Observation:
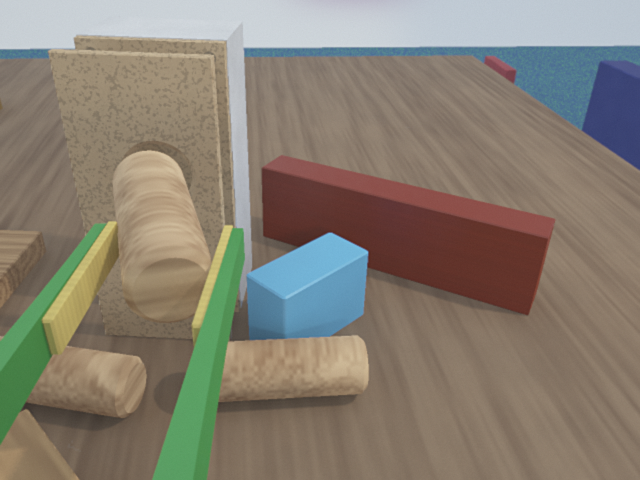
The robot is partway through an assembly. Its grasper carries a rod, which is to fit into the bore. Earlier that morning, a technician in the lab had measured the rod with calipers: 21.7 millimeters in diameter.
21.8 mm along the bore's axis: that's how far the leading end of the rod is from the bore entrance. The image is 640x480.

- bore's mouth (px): [158, 176]
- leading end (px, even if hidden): [148, 180]
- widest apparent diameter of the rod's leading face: 58 px
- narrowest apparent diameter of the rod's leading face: 51 px
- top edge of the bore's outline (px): [153, 146]
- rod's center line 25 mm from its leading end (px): [156, 216]
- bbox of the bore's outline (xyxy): [126, 146, 190, 205]
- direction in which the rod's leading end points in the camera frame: [-0.32, -0.49, 0.81]
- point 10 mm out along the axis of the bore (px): [150, 188]
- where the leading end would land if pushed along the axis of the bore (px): [166, 154]
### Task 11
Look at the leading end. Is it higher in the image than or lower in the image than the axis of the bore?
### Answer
higher
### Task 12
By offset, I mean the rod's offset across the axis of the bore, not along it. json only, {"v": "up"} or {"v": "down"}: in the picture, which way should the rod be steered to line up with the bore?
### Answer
{"v": "down"}
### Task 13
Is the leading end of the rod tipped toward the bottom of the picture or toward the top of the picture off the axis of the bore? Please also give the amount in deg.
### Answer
0 degrees
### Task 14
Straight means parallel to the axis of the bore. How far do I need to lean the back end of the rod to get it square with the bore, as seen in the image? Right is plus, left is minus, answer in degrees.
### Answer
-22°
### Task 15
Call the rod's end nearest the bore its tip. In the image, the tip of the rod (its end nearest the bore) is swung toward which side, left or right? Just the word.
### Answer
left
